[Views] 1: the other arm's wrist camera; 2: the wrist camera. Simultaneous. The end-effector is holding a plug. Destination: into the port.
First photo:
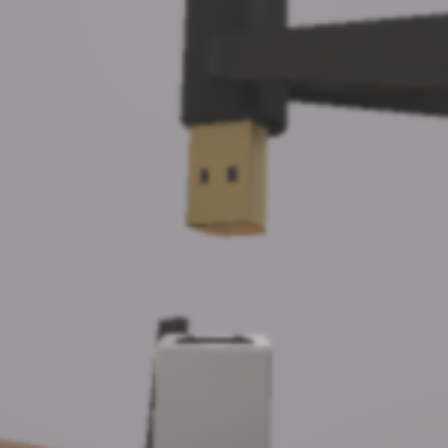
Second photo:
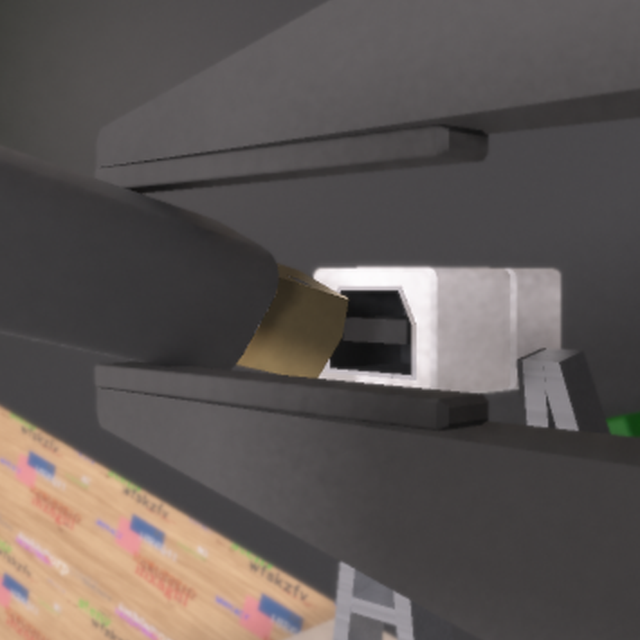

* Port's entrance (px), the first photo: (214, 340)
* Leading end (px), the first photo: (230, 230)
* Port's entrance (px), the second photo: (369, 331)
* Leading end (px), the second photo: (303, 322)
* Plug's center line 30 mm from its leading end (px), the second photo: (42, 249)
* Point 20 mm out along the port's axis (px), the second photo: (225, 338)
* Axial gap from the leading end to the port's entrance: 12.0 mm
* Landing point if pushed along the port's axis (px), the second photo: (386, 319)
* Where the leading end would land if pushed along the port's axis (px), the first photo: (229, 339)
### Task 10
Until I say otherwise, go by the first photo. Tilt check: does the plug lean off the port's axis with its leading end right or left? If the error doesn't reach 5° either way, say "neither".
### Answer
neither
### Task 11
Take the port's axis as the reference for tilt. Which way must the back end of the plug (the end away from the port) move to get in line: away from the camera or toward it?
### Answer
Toward it
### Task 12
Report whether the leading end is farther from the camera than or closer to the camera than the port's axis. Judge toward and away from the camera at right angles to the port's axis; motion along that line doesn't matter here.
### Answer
Farther
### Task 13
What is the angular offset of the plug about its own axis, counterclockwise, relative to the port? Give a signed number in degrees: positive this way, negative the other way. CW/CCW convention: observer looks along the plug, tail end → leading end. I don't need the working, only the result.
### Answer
-26.0
